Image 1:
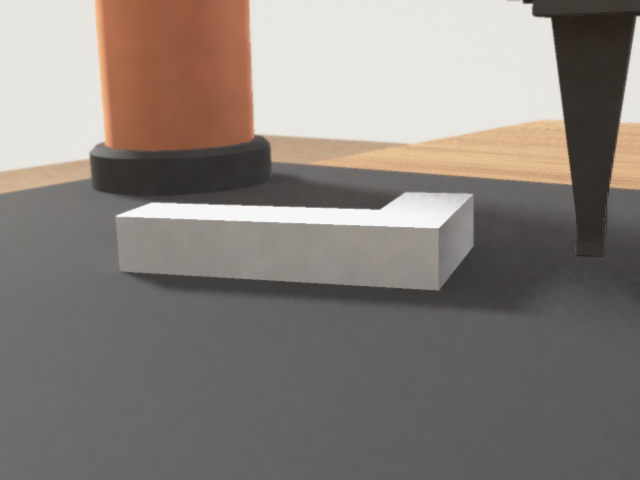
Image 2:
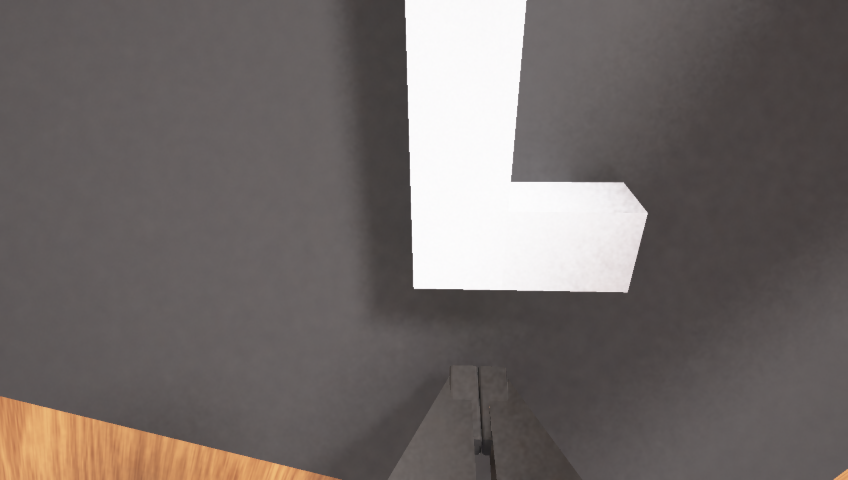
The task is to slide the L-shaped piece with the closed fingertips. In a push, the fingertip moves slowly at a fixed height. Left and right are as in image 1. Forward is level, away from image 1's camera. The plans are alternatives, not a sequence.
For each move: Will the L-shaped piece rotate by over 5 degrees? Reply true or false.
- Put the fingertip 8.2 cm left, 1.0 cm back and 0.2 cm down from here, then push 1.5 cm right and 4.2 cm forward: true
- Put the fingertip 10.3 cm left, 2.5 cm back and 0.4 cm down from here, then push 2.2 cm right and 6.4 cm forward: true
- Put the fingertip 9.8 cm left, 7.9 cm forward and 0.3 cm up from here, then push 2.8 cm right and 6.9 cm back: true
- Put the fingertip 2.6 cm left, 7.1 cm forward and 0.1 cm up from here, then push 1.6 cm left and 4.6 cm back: true
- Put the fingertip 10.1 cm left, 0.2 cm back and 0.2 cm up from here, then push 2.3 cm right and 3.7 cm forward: true
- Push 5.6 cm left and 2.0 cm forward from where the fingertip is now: false
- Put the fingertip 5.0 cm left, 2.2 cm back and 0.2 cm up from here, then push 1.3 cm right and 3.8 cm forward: true
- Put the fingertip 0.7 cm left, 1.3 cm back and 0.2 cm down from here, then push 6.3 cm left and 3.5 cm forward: false
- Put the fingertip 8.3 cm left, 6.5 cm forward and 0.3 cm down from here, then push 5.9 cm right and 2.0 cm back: true
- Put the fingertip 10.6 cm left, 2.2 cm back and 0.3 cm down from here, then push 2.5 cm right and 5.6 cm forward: true
